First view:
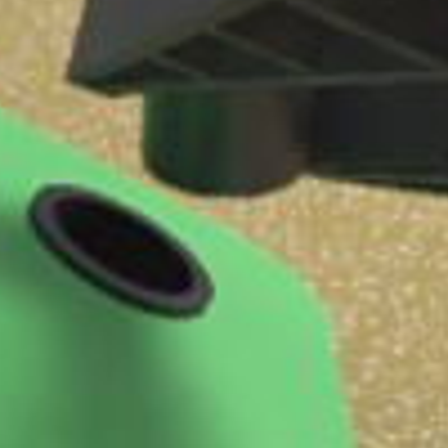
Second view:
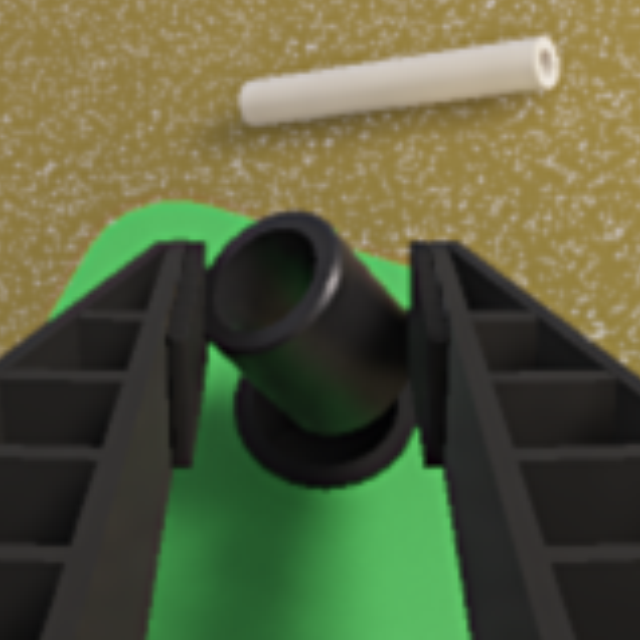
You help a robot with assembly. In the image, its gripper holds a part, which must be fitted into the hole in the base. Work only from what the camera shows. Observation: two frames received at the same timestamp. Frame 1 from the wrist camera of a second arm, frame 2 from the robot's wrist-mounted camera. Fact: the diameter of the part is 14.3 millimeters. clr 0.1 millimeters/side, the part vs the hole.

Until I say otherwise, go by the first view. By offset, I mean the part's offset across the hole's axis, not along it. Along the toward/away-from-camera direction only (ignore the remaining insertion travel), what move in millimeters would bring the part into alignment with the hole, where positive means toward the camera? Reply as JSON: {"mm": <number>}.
{"mm": -1.8}

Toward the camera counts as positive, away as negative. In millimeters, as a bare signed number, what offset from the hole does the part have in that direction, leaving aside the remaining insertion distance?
1.8

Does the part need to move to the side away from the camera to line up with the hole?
Yes

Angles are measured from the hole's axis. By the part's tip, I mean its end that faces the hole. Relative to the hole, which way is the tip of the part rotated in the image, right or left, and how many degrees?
Right, 26 degrees

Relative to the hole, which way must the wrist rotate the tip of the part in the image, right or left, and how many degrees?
Left, 26 degrees

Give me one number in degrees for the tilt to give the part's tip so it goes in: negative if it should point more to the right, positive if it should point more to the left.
+26°

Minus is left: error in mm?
3.3 mm

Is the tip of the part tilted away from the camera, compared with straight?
Yes
